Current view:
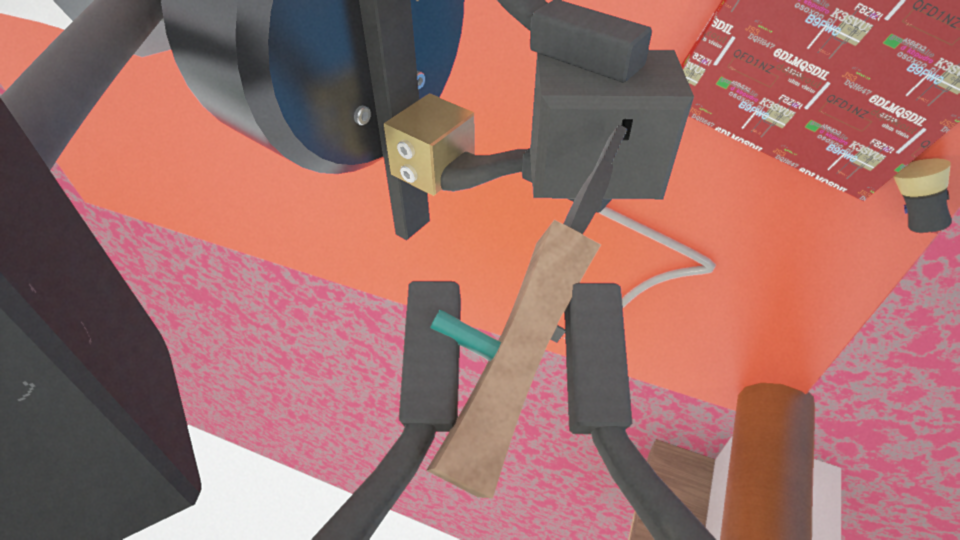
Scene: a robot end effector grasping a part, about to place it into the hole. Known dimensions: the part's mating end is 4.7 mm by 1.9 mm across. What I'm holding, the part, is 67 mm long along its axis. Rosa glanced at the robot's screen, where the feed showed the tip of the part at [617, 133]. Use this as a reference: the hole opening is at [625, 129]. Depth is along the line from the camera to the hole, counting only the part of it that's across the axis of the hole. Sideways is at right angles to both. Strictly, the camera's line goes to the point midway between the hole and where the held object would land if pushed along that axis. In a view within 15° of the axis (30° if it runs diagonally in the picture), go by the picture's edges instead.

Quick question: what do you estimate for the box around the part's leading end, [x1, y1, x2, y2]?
[608, 123, 627, 142]
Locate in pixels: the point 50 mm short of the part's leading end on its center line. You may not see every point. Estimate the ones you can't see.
[507, 374]
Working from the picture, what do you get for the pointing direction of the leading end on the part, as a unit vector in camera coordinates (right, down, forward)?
[0.42, -0.81, 0.40]
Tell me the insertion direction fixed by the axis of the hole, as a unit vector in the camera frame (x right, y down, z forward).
[0.02, -0.74, 0.67]
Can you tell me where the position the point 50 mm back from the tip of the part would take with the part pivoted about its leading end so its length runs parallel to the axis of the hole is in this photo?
[672, 363]
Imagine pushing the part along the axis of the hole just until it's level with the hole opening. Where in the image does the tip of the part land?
[615, 121]
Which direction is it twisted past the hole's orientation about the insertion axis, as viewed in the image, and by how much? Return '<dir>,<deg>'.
clockwise,17.2
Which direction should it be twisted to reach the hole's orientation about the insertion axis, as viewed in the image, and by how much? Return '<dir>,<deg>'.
counterclockwise,17.2
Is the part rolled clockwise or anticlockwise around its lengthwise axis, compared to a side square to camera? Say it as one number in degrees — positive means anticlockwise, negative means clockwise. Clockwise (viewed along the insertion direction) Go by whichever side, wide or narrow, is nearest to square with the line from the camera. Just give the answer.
-8.7
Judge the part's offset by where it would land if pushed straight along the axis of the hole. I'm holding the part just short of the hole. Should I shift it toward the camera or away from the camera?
I should shift it away from the camera.
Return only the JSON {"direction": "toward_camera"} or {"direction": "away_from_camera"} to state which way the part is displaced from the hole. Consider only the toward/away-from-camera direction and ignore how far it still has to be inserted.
{"direction": "toward_camera"}
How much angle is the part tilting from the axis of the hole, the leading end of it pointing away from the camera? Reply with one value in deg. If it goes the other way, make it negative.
-5.9
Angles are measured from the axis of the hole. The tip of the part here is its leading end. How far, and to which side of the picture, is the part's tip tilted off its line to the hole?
28.1° to the right
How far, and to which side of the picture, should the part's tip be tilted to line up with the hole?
28.1° to the left
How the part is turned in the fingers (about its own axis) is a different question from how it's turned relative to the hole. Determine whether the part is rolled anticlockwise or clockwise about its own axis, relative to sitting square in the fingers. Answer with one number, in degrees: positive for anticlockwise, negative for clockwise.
-13.8
